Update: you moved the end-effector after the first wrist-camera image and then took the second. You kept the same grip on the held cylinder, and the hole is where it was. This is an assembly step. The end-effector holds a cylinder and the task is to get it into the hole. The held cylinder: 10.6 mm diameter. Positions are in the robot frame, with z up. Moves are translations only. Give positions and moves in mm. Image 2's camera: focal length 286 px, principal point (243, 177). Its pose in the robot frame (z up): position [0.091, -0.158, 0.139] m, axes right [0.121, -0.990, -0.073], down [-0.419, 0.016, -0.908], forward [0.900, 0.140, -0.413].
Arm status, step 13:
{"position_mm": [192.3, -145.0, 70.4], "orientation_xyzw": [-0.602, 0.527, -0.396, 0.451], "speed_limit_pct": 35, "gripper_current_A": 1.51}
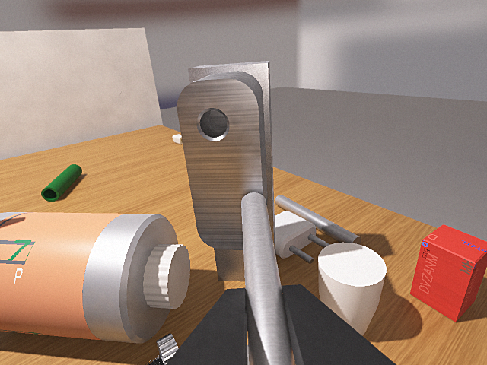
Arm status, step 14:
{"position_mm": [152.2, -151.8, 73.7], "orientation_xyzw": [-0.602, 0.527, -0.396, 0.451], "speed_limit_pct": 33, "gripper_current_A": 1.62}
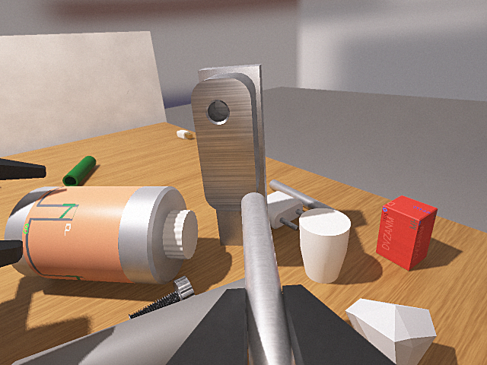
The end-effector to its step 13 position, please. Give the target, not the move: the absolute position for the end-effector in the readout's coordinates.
[192.3, -145.0, 70.4]

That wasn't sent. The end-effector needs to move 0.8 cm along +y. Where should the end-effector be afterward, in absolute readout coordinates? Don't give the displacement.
[152.2, -143.8, 73.7]

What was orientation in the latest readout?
[-0.602, 0.527, -0.396, 0.451]
